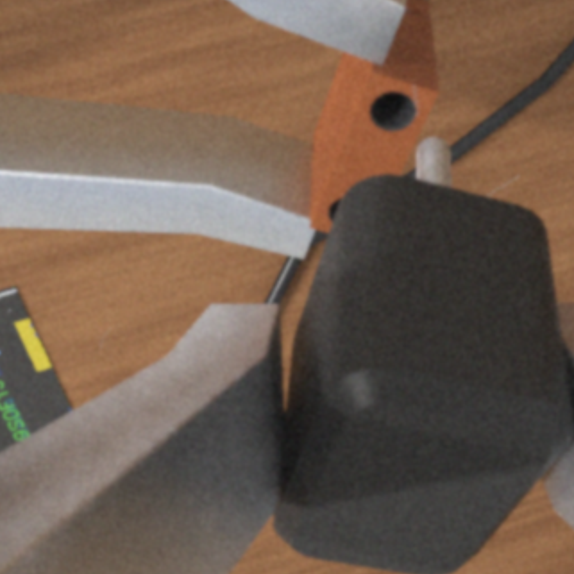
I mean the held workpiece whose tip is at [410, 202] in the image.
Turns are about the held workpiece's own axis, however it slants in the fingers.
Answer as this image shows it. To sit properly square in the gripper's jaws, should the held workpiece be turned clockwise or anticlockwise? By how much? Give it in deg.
16° anticlockwise
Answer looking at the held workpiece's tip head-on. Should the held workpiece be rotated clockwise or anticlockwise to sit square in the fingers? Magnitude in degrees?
16° clockwise
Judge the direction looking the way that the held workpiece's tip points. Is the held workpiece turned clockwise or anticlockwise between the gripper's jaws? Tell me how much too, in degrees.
16° clockwise
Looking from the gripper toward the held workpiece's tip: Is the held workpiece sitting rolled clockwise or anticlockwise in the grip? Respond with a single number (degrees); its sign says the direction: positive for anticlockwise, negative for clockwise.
-16
